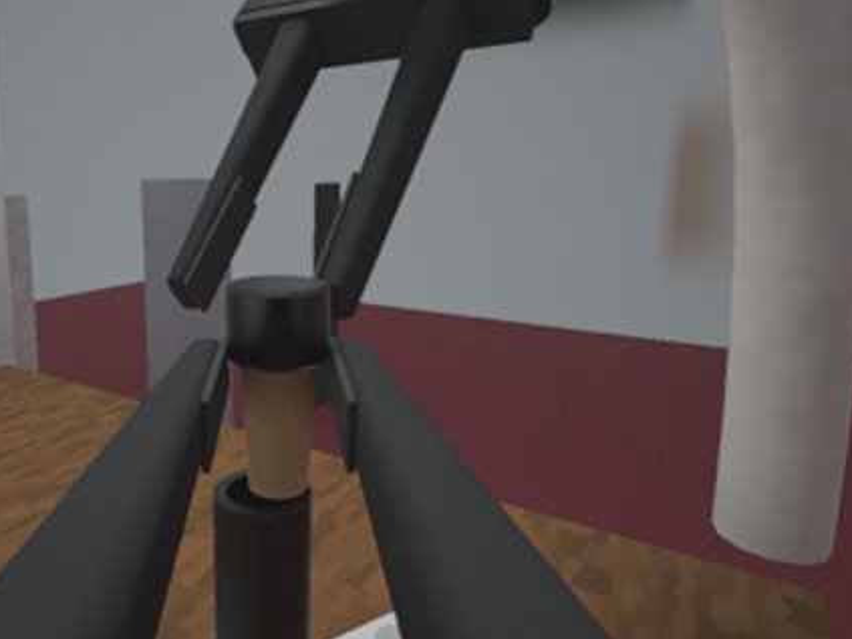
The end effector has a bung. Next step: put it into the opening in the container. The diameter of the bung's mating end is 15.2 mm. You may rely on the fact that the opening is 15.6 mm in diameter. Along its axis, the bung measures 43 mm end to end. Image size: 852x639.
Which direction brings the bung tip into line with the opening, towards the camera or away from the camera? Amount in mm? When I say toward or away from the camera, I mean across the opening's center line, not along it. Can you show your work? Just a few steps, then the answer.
Tip at x=278, y=484, opening at x=262, y=489
Gap along the axis ≈ 1.2 mm
Pushed straight in, it lands at x=278, y=489
Its miss has a component of 0.0 px away from the camera
Scale that way ≈ 2.29 px/mm
Offset = 0.0 / 2.29 = 0.0 mm
Answer: 0.0 mm

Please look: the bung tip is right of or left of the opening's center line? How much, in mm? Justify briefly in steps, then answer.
Tip at x=278, y=484, opening at x=262, y=489
Gap along the axis ≈ 1.2 mm
Pushed straight in, it lands at x=278, y=489
Its miss has a component of 15.7 px right
Scale that way ≈ 4.69 px/mm
Offset = 15.7 / 4.69 = 3.3 mm
Answer: right, 3.3 mm

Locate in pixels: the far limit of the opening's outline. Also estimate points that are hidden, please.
x=262, y=472

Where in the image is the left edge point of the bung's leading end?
x=248, y=484

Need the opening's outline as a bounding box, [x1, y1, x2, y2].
[226, 472, 298, 508]

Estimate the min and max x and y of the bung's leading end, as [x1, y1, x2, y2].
[248, 470, 307, 498]

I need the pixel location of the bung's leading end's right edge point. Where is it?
x=307, y=483

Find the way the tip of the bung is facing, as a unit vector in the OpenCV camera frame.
[0.00, 0.99, 0.17]

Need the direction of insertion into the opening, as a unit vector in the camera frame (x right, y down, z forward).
[0.00, 0.99, 0.17]

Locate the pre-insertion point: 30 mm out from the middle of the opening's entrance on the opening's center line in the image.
x=261, y=353

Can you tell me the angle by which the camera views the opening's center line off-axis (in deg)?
62°

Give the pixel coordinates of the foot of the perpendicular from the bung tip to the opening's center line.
x=262, y=484

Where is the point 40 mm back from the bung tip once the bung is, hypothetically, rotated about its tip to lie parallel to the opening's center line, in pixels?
x=278, y=299

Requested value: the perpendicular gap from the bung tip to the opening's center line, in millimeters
3.3 mm
